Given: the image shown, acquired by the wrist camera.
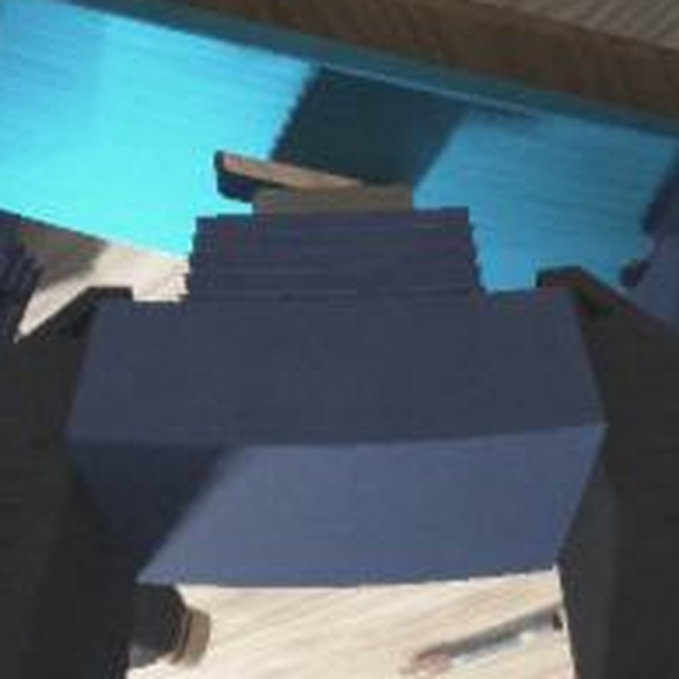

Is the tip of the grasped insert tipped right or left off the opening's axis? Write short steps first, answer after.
Tip at (334, 206)
30 mm back along its center line: (337, 399)
If it were straight, that would be at (322, 397)
The difference has a component of 15.7 px right
At about 10.21 px/mm, that's 15.7 / 10.21 = 1.5 mm
Its tail end leans asin(1.5 / 30) = 3° that way, so its tip points left
So: left
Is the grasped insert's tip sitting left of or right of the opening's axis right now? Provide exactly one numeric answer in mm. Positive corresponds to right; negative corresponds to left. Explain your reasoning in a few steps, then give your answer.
Tip at (334, 206), opening at (289, 190)
Gap along the axis ≈ 1.4 mm
Pushed straight in, it lands at (334, 199)
Its miss has a component of 45.9 px right
Scale that way ≈ 7.93 px/mm
Offset = 45.9 / 7.93 = 5.8 mm
So: 5.8
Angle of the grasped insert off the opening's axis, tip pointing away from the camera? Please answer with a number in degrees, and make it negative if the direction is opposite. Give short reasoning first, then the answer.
If it were straight, the grasped insert would be seen about 40° from end-on
It's seen about 41° from end-on
Its tail end leans 41 - 40 = 1° away from the camera, so its tip points towards the camera
So: -1
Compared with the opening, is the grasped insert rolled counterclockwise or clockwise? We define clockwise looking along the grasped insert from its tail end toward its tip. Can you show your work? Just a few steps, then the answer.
Across its tip, its midline runs from (261, 208) to (407, 203)
Matched to the opening, that would run from (262, 193) to (404, 218)
So it's rolled about 16° counterclockwise
So: counterclockwise
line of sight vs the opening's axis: 39°
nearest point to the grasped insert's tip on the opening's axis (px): (288, 196)
